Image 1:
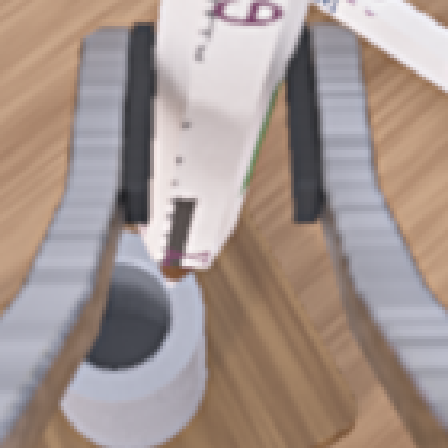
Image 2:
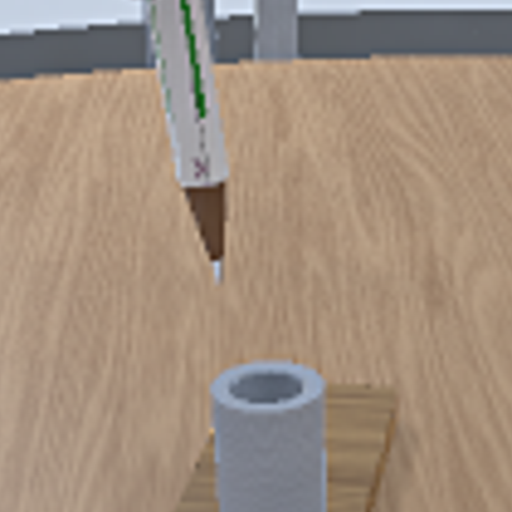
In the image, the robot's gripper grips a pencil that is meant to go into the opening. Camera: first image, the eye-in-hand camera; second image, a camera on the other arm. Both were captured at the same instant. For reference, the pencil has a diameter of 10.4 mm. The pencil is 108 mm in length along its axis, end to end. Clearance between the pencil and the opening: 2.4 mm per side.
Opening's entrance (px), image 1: (116, 314)
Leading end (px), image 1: (170, 282)
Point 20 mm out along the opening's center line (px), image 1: (105, 267)
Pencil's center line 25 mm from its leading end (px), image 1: (185, 217)
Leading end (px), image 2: (221, 282)
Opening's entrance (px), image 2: (267, 385)
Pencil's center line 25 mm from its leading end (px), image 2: (201, 166)
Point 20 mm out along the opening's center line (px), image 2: (263, 297)
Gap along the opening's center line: 25.3 mm
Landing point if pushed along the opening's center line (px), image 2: (227, 396)
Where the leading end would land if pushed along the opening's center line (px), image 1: (177, 340)

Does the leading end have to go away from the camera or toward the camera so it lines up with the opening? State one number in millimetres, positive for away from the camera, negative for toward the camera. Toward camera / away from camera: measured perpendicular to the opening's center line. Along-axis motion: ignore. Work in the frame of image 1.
+5.2

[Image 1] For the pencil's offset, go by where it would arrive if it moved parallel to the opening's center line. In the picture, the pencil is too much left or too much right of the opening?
Too much right

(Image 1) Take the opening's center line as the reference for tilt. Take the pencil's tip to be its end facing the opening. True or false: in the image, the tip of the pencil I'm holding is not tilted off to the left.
False

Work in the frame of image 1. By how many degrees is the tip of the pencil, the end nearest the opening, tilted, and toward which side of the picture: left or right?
5.0° to the left

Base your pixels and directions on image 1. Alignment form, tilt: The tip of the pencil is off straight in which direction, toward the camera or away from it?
The tip is off straight by 3.5° away from the camera.

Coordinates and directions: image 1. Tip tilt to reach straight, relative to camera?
3.5° toward the camera.
